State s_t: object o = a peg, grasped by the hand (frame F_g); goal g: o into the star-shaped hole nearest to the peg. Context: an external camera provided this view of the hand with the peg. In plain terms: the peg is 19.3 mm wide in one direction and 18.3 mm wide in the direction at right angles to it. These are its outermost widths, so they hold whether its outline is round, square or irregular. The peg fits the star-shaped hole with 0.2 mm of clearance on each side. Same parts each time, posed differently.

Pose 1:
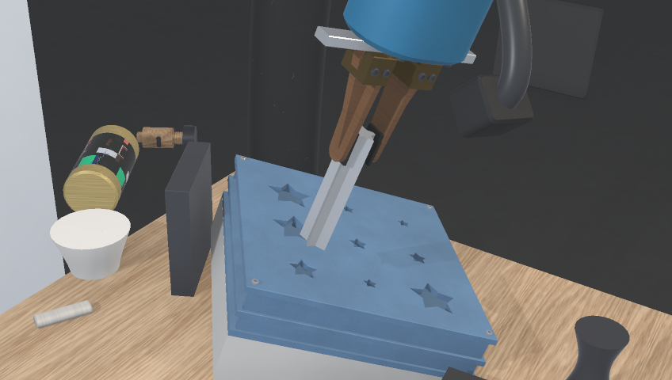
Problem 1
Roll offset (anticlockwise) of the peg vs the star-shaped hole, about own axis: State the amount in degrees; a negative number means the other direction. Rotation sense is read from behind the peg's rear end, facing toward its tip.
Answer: -1.0
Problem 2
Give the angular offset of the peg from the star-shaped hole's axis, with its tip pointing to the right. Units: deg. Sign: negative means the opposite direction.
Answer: -1.3
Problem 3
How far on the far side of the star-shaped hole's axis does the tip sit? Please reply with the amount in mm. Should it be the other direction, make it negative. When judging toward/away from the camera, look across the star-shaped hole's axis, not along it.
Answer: -7.3
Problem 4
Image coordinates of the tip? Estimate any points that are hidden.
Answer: [314, 240]
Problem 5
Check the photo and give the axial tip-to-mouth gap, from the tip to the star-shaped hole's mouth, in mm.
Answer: 25.9 mm

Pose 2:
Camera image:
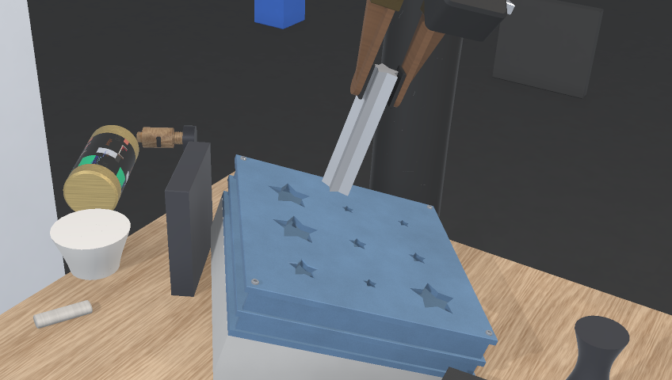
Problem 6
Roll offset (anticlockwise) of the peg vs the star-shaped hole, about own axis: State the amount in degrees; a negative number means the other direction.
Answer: 0.0
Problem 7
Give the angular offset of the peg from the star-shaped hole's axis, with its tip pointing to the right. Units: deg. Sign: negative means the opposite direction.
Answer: 0.0
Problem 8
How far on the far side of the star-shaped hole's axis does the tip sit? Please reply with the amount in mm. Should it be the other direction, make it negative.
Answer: 0.0
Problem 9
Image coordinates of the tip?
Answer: [336, 187]
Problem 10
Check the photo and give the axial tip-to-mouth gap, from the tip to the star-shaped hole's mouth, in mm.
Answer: 62.7 mm

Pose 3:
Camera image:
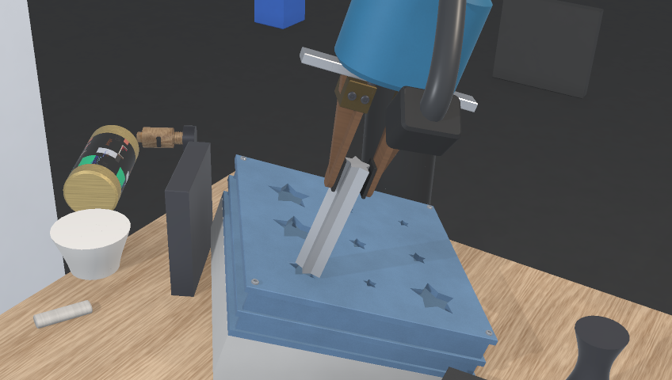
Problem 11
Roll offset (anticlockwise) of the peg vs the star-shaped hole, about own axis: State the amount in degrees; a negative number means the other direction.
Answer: 0.0
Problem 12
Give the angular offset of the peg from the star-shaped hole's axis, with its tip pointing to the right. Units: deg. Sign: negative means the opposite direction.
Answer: -2.0
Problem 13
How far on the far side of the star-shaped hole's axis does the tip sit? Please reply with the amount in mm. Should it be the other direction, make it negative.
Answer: +0.8
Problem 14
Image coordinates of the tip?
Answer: [309, 268]
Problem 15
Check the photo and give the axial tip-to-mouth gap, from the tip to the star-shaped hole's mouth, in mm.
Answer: 1.1 mm

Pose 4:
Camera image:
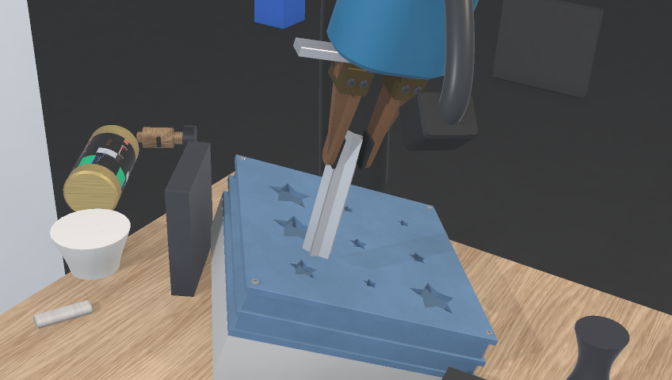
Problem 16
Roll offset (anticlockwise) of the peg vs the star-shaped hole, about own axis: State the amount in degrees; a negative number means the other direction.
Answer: -1.7
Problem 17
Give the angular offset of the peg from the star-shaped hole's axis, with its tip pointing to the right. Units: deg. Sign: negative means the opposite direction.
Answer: +6.1
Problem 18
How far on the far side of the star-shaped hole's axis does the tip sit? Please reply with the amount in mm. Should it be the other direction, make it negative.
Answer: +2.5
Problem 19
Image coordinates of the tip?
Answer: [317, 252]
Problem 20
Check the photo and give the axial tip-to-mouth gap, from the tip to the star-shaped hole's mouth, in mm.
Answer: 13.2 mm

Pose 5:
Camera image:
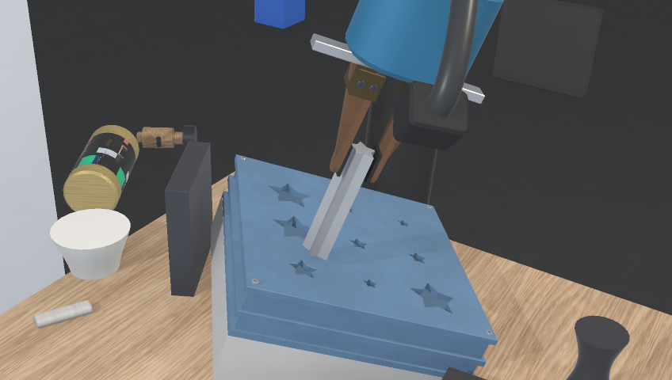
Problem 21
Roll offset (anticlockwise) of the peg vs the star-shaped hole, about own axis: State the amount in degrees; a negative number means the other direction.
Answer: 0.0
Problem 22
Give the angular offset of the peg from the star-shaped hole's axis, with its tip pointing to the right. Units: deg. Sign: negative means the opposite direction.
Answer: -1.7
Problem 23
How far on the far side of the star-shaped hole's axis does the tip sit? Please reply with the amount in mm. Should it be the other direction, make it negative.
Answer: +14.9
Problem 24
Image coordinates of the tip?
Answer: [316, 250]
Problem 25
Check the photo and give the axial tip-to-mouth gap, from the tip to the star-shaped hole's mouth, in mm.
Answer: 7.3 mm

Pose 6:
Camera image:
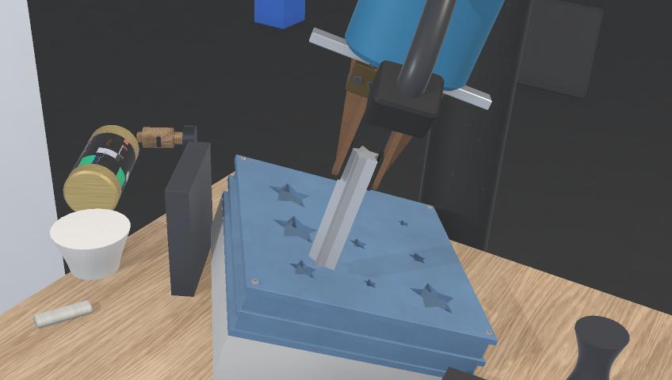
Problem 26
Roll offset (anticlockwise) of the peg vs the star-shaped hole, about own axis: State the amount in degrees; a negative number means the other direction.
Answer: +1.9
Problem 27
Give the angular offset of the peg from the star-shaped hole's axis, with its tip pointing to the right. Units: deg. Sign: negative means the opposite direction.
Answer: +1.1
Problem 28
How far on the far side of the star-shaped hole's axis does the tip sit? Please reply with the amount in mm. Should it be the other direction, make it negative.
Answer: -2.1
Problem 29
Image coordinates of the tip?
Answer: [323, 261]
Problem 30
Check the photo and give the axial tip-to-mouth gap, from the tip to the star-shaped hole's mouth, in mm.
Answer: 11.7 mm

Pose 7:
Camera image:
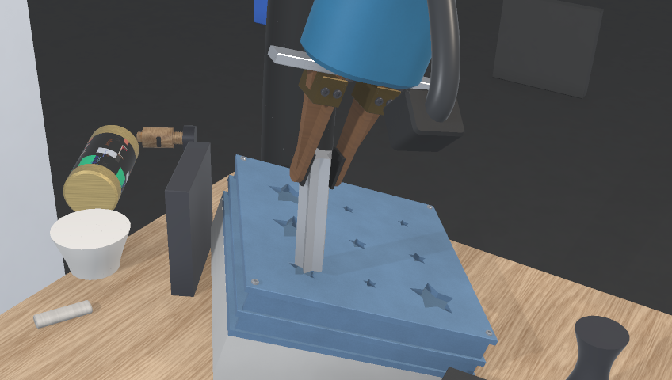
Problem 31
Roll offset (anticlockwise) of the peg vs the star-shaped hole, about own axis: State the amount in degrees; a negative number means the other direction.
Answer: +6.0
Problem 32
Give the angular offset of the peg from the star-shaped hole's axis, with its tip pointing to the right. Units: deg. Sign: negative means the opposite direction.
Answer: +15.4
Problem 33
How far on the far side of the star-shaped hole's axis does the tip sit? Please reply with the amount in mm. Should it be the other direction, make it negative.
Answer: +1.2
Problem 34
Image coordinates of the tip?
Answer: [309, 265]
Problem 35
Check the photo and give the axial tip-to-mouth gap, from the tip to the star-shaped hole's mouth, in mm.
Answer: 2.9 mm

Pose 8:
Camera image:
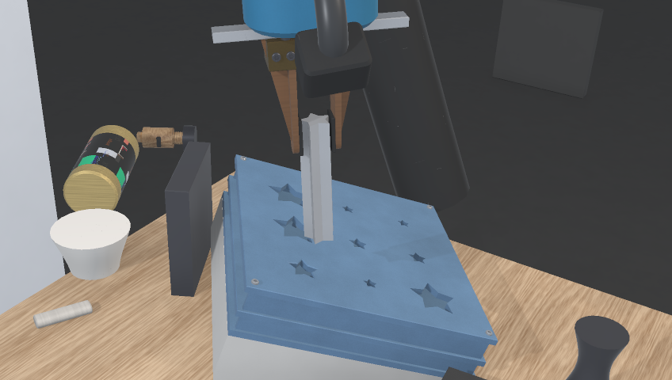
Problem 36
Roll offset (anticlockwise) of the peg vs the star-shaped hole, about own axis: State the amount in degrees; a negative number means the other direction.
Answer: +10.1
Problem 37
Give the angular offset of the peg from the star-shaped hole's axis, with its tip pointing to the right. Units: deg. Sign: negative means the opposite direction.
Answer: +20.8
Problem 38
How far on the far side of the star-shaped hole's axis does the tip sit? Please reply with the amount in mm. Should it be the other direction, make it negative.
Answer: -0.8
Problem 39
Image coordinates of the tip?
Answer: [320, 236]
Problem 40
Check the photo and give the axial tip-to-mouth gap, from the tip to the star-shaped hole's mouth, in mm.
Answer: 27.1 mm
